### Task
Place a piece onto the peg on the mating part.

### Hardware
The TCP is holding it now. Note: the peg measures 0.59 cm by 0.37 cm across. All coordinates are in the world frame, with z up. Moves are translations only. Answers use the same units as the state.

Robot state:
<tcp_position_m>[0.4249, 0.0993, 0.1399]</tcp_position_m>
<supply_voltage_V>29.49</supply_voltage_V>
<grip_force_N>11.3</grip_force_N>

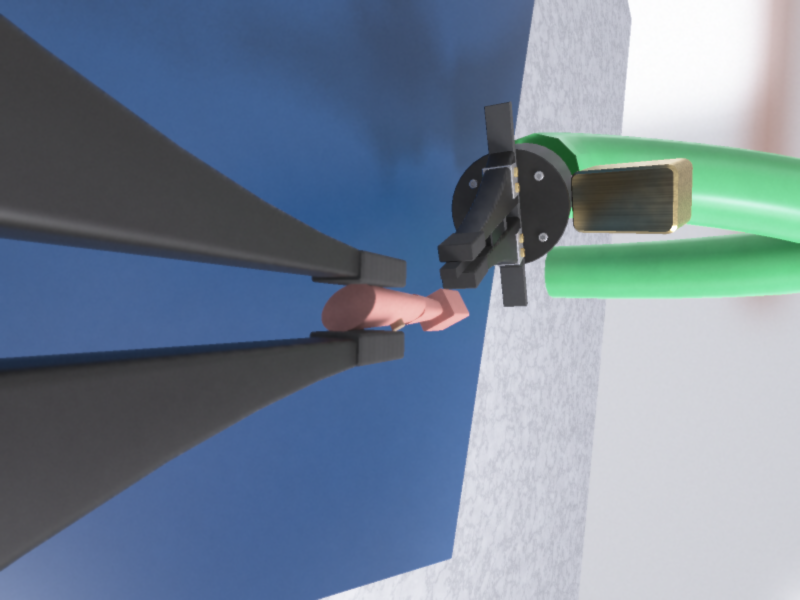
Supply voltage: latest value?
29.49 V
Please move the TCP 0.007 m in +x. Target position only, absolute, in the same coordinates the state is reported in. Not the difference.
[0.4319, 0.0993, 0.1399]
